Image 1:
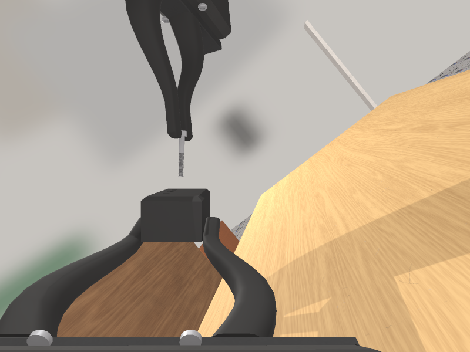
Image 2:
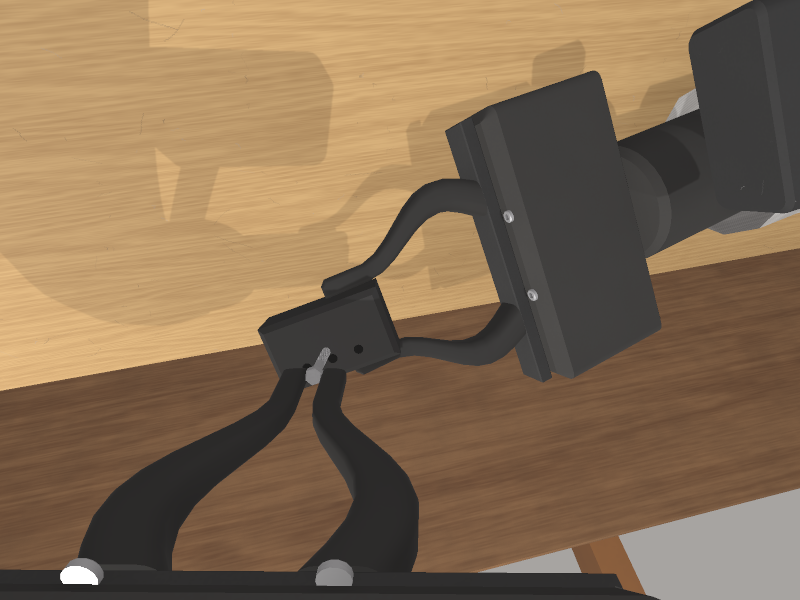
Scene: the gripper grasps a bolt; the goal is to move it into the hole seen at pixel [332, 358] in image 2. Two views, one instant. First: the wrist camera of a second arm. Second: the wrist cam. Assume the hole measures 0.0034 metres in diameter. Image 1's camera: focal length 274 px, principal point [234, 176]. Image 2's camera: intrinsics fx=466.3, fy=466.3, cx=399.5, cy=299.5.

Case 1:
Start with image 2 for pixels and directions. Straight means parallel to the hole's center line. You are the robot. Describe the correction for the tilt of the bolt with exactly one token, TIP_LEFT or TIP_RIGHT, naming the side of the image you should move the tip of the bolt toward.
TIP_LEFT
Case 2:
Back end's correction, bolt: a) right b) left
a
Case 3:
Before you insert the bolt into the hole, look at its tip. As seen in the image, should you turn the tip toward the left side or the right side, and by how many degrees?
The left side, 3 degrees
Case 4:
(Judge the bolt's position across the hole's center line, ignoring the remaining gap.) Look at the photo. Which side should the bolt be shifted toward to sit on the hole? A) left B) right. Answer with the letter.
B
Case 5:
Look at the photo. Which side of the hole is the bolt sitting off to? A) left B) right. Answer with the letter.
A
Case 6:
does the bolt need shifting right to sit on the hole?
yes
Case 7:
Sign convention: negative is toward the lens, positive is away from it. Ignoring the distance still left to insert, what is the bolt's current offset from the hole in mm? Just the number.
-4.7
